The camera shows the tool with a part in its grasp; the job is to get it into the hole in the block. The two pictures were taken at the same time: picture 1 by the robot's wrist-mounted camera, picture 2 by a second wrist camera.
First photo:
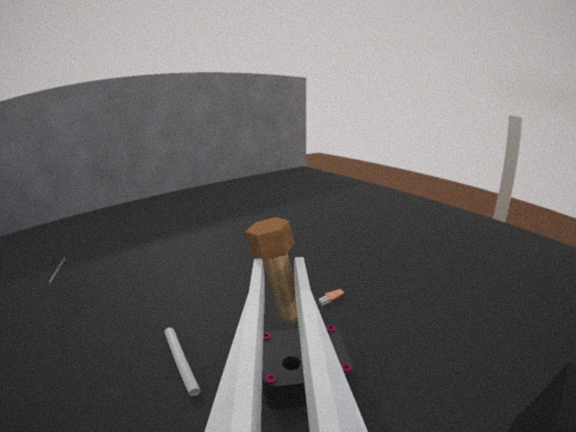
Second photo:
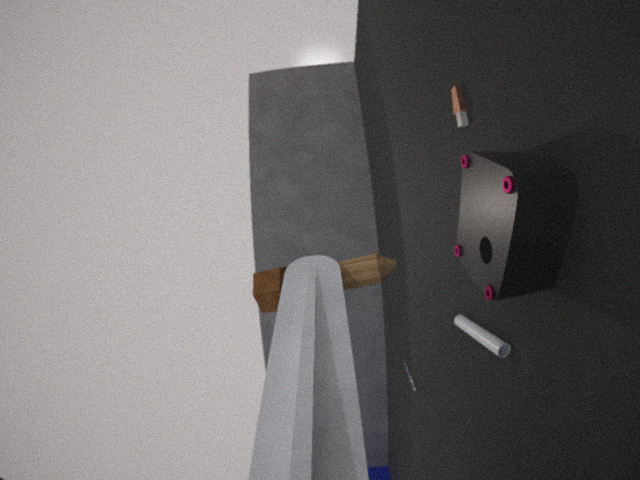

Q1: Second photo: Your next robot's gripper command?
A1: Tilt the part's back end 7.2° toward the top of the picture and 9.2° to the near side, pivoting on its tip. Shift the part 1.4 mm toward the top of the picture and 3.1 mm to the far side. Then slide it straight in.
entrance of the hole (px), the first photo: (291, 363)
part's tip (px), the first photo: (292, 322)
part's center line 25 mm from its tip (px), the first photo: (283, 287)
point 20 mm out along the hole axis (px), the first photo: (291, 344)
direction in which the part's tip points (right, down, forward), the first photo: [0.21, 0.93, 0.31]
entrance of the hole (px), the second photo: (485, 250)
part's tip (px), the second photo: (396, 264)
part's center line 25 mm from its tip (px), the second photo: (337, 277)
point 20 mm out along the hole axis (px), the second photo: (446, 255)
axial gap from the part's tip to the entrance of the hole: 43.8 mm
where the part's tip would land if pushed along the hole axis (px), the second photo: (489, 253)
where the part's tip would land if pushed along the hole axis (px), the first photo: (292, 366)
